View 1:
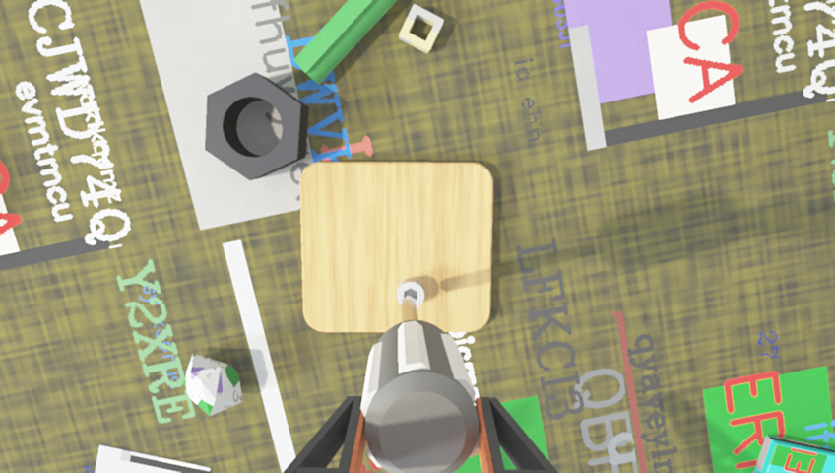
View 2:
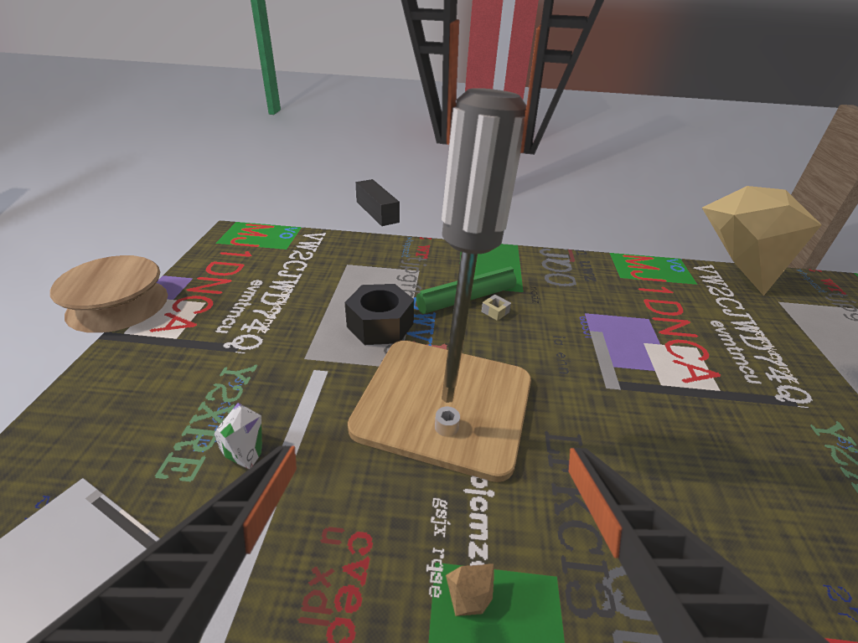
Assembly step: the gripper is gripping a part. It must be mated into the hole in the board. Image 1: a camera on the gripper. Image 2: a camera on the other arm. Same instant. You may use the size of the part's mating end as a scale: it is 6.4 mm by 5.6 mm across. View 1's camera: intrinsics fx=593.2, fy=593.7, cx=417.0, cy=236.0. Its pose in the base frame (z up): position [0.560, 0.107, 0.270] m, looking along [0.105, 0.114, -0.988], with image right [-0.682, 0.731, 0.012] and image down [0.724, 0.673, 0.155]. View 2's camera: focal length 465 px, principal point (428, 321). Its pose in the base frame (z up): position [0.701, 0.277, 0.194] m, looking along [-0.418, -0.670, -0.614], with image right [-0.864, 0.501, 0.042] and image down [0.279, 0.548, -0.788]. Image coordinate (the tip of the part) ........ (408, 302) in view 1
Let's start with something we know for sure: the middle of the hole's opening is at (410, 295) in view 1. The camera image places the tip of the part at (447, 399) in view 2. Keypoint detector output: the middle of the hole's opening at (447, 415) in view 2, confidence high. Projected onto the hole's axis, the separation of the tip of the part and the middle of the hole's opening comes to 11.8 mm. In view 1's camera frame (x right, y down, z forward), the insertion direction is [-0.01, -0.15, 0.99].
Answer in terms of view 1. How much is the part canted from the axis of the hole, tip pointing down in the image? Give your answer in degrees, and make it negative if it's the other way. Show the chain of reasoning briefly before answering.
Tip at (408, 302)
50 mm back along its center line: (411, 330)
If it were straight, that would be at (407, 341)
The difference has a component of 10.5 px up in the image
At about 2.84 px/mm, that's 10.5 / 2.84 = 3.7 mm
Its rear end leans asin(3.7 / 50) = 4° that way, so its tip points down in the image
Answer: 4
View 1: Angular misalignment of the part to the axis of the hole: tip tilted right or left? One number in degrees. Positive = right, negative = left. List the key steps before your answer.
Tip at (408, 302)
50 mm back along its center line: (411, 330)
If it were straight, that would be at (407, 341)
The difference has a component of 3.6 px right
At about 2.95 px/mm, that's 3.6 / 2.95 = 1.2 mm
Its rear end leans asin(1.2 / 50) = 1° that way, so its tip points left
Answer: -1
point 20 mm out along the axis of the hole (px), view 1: (410, 307)
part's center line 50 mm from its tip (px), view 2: (460, 312)
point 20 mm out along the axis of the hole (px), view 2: (450, 387)
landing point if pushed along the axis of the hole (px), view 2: (446, 415)
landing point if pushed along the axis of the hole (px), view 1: (408, 295)
